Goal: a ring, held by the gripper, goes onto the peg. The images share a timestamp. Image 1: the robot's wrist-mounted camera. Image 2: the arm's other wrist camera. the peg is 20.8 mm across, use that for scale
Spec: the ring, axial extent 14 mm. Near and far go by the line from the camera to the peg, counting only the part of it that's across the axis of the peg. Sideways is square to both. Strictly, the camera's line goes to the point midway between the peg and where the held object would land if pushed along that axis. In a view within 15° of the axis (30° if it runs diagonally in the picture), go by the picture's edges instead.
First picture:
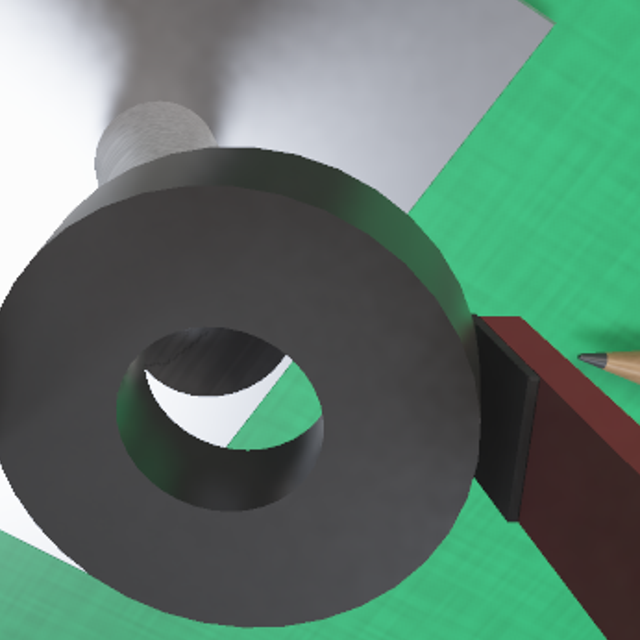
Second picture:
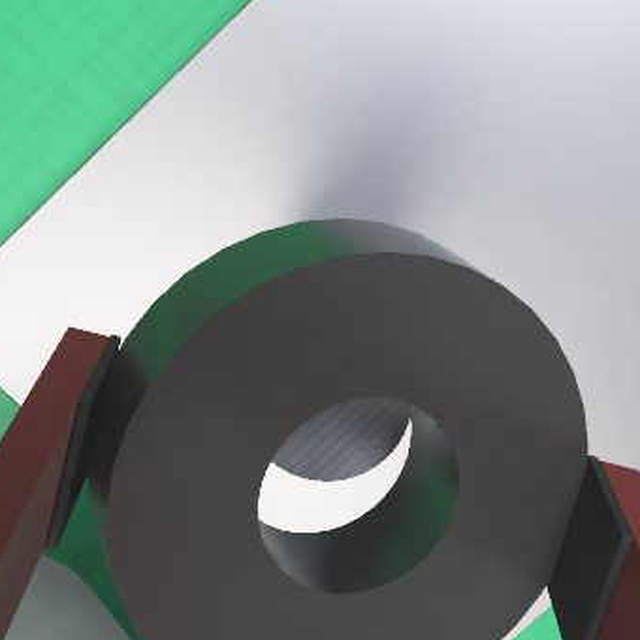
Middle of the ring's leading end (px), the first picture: [237, 365]
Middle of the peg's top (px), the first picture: [213, 323]
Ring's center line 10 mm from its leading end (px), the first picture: [223, 405]
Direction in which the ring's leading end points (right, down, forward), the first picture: [0.31, -0.40, 0.86]
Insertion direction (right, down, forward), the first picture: [-0.01, -0.42, 0.91]
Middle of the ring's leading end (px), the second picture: [320, 443]
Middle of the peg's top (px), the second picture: [327, 400]
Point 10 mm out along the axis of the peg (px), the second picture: [327, 427]
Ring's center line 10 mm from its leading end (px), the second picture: [349, 481]
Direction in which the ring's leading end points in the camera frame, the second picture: [-0.32, -0.26, 0.91]
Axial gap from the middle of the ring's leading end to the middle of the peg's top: 13.5 mm
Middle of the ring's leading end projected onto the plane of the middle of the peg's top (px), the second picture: [320, 406]
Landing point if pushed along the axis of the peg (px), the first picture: [219, 316]
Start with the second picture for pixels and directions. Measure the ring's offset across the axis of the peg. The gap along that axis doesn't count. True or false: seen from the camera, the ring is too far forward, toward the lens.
False
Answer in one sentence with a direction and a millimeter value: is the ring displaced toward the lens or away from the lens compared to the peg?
It is displaced 0.7 mm away from the lens.
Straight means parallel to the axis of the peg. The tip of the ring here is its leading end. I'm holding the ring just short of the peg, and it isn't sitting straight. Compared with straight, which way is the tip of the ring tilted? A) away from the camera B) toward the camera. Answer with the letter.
B
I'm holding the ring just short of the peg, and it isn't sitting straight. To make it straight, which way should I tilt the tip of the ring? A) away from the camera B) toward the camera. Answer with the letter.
A
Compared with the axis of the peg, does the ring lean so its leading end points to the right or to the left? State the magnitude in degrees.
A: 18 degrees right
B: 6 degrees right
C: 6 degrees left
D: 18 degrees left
D
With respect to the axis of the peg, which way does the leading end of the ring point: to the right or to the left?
Left
